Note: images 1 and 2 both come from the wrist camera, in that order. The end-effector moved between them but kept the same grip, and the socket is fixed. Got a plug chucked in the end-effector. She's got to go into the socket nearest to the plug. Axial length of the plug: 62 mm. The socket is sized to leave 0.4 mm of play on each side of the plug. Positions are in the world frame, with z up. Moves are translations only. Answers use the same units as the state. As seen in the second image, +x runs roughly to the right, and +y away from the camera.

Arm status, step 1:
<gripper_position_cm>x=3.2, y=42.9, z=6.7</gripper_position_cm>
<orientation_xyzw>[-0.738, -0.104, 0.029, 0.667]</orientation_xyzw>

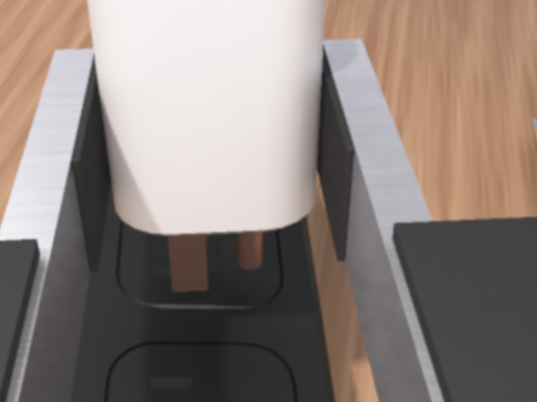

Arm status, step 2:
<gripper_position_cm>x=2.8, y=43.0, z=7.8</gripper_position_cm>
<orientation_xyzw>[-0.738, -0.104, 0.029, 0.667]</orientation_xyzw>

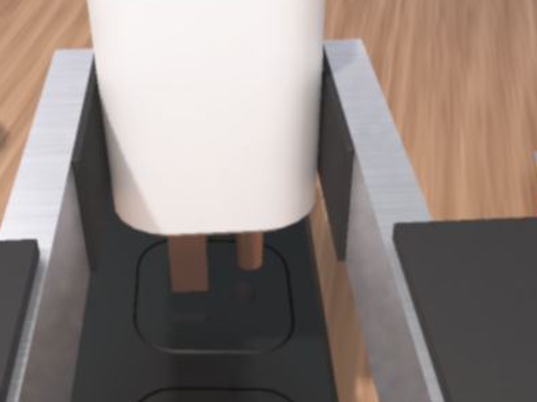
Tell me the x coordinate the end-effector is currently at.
2.8
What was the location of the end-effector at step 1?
x=3.2, y=42.9, z=6.7
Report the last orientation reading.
[-0.738, -0.104, 0.029, 0.667]
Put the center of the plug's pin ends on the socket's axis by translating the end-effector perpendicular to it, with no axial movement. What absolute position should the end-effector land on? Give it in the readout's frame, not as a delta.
x=2.7, y=43.6, z=7.8
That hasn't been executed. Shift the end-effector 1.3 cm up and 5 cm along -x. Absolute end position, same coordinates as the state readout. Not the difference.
x=-2.2, y=43.0, z=9.1
